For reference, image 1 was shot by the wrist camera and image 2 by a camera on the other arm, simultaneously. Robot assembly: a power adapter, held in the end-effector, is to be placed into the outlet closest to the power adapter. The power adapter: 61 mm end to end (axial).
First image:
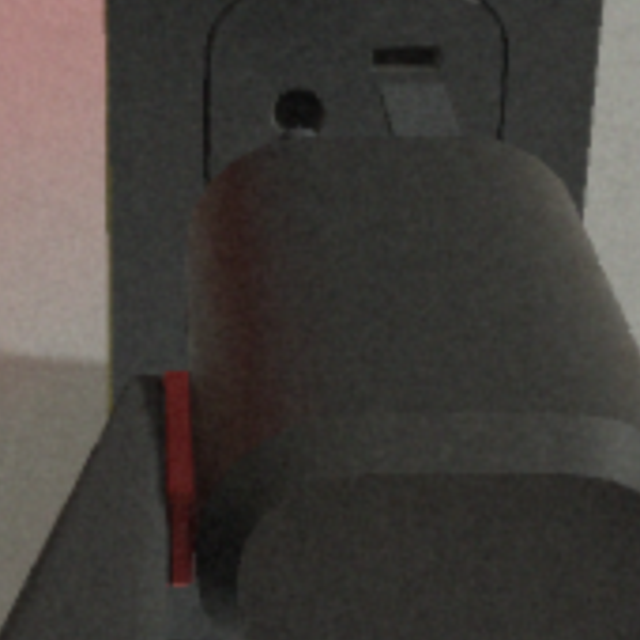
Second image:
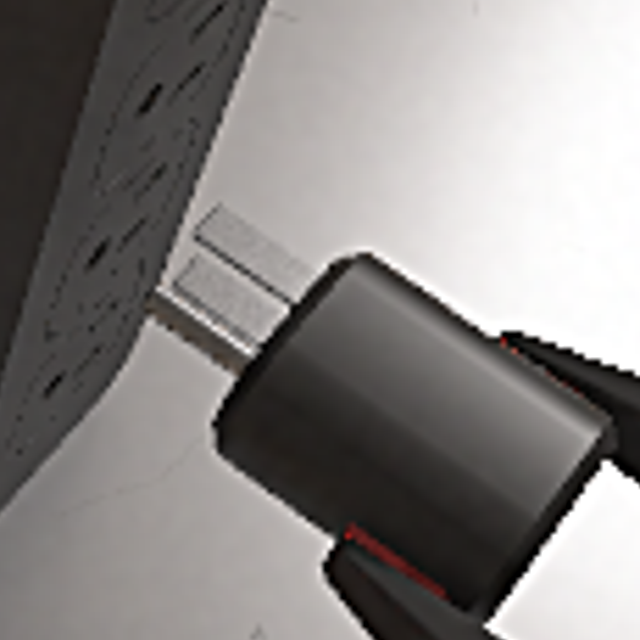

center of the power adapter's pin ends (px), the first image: (357, 146)
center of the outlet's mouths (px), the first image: (354, 113)
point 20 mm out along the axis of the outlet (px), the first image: (377, 212)
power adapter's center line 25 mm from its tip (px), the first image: (390, 287)
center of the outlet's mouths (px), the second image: (120, 231)
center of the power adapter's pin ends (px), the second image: (173, 268)
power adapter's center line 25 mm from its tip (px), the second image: (324, 375)
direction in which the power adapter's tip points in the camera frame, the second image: [-0.77, -0.57, 0.30]
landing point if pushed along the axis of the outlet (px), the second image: (119, 230)
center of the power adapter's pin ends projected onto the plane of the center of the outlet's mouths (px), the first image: (346, 103)
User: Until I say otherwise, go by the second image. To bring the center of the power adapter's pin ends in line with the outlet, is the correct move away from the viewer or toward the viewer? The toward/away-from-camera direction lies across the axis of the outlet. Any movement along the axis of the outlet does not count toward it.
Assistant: away
